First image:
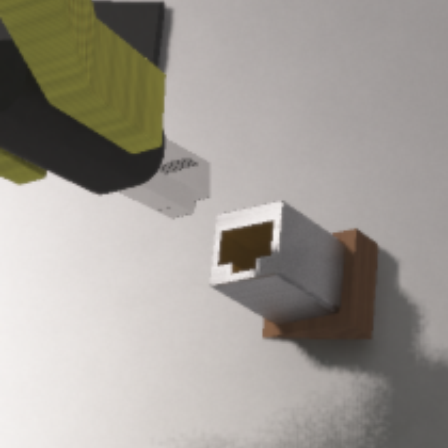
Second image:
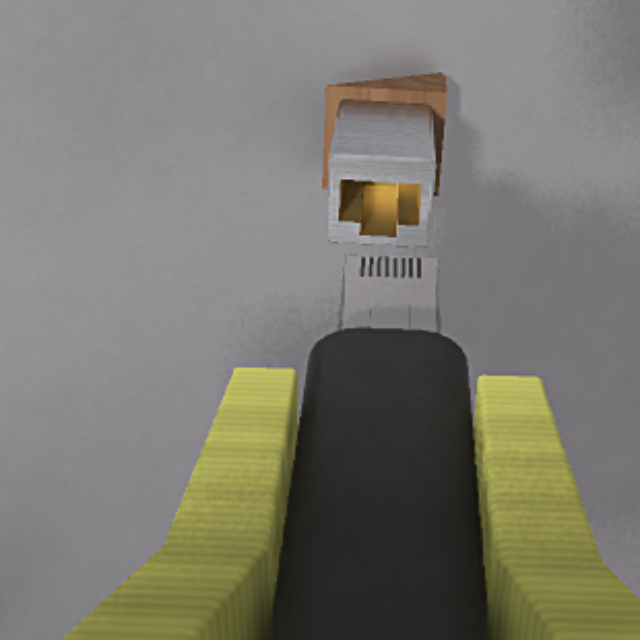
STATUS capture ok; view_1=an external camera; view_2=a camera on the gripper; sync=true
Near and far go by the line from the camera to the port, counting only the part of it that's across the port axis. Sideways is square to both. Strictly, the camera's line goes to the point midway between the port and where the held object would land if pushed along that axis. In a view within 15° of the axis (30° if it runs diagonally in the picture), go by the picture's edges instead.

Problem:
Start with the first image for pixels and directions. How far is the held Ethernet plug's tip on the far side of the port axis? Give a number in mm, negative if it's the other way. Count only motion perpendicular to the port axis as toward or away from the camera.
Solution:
-0.5

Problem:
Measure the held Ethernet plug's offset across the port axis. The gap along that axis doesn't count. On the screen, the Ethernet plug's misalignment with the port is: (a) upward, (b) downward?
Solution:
(a) upward

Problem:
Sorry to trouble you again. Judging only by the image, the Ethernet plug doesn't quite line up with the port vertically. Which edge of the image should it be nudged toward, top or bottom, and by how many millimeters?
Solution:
Bottom, 2.5 mm

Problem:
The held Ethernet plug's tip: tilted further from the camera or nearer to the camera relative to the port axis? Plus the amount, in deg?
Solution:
Further, 3 degrees

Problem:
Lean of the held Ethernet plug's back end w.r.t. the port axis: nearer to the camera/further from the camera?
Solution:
Nearer

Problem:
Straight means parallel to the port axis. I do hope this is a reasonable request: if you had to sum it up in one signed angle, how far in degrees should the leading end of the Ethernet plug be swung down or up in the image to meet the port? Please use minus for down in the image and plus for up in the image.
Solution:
-4°

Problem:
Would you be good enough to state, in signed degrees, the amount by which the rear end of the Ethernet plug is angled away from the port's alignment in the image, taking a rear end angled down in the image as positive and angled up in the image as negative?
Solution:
+4°
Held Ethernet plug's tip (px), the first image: [184, 187]
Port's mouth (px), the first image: [246, 243]
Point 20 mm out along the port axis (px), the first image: [175, 198]
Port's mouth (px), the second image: [380, 202]
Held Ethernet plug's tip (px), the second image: [390, 275]
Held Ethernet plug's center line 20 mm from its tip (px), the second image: [386, 406]
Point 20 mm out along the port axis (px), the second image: [375, 286]
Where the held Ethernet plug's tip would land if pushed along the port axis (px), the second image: [393, 193]
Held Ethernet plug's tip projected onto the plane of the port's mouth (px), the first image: [255, 233]

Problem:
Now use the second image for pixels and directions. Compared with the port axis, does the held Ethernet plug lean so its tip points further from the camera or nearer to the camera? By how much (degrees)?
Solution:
Nearer, 5 degrees

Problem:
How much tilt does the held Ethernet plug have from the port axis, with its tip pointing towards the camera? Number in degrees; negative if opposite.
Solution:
5
